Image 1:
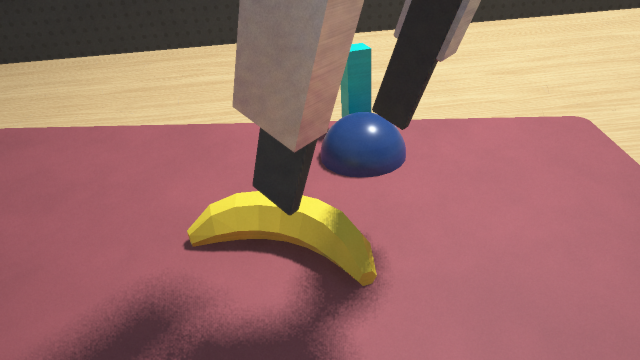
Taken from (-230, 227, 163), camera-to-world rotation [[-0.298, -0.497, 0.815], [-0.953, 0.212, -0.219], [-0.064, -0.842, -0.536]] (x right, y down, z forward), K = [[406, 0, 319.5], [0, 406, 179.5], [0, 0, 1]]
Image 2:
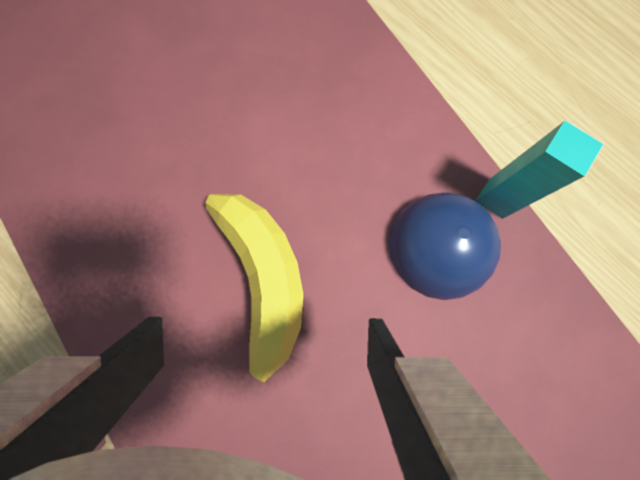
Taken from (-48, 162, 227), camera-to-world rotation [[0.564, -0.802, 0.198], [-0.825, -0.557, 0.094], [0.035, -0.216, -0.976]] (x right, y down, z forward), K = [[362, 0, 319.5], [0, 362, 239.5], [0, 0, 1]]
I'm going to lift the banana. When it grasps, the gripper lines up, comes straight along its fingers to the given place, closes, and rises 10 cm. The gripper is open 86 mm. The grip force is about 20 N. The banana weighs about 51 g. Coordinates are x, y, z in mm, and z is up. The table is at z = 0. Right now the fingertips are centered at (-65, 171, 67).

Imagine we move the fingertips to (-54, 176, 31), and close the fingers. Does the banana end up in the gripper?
No.
